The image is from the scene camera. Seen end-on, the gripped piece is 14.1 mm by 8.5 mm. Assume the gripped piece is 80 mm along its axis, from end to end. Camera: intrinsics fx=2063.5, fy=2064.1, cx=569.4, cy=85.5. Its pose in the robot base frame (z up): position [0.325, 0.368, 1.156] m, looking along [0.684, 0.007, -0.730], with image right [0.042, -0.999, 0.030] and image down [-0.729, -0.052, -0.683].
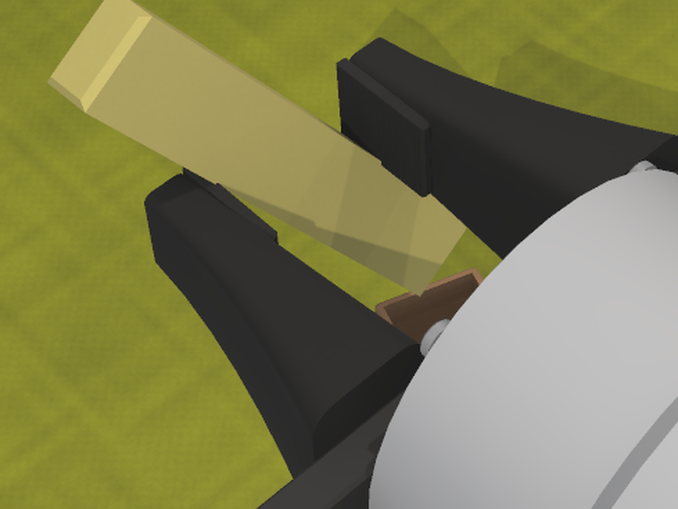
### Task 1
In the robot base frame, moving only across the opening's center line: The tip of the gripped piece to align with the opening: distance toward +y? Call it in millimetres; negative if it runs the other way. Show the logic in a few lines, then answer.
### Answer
Move to the right ≈ 1.2 mm, along [0.11, -0.99, 0.00]
Move further from the camera ≈ -2.9 mm, along [0.99, 0.11, 0.00]
y: 1.2 × -0.99 + -2.9 × 0.11 = -1.5 mm
Answer: -1.5

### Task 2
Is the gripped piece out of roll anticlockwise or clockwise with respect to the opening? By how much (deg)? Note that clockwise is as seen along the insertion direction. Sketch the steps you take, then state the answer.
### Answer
Across its bottom, its midline runs from [408, 279] to [454, 213]
Matched to the opening, that would run from [401, 271] to [461, 221]
So it's rolled about 19° anticlockwise
Answer: anticlockwise, 19°

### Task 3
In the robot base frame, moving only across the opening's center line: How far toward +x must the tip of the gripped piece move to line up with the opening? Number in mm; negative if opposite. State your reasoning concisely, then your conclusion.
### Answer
Move to the right ≈ 1.2 mm, along [0.11, -0.99, 0.00]
Move further from the camera ≈ -2.9 mm, along [0.99, 0.11, 0.00]
x: 1.2 × 0.11 + -2.9 × 0.99 = -2.7 mm
Answer: -2.7

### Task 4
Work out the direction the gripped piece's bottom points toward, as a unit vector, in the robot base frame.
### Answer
[0.31, -0.47, -0.83]

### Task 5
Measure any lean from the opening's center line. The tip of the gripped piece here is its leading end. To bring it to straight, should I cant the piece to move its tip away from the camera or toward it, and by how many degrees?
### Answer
Tip toward the camera, 17°

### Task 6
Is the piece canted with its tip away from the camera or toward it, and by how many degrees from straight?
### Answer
Tip away from the camera, 17°

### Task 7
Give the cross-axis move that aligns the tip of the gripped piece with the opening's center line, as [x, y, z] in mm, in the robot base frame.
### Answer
[-2.7, -1.5, 0.0]

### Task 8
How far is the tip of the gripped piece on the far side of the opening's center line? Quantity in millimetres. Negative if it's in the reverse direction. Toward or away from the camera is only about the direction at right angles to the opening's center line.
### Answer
2.9

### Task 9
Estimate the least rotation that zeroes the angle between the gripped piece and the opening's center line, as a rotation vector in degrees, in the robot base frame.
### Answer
[29, 19, 0]

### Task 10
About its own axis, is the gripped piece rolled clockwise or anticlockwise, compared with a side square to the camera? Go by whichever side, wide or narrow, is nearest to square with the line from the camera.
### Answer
clockwise

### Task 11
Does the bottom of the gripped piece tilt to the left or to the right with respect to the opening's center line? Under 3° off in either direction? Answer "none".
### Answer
right
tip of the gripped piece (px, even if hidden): [431, 246]
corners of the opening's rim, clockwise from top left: [383, 306], [472, 272], [498, 317], [408, 352]
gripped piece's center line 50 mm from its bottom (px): [238, 132]
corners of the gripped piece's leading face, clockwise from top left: [440, 203], [468, 223], [422, 290], [395, 269]
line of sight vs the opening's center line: 37°
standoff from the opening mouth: 12.8 mm
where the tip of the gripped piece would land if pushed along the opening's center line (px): [433, 297]
